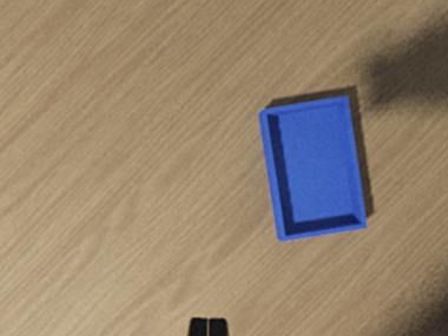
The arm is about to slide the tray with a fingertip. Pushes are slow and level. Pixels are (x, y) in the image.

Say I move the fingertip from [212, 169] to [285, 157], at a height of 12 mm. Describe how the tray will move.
It slides, and turns clockwise by about 10° (seen from above).
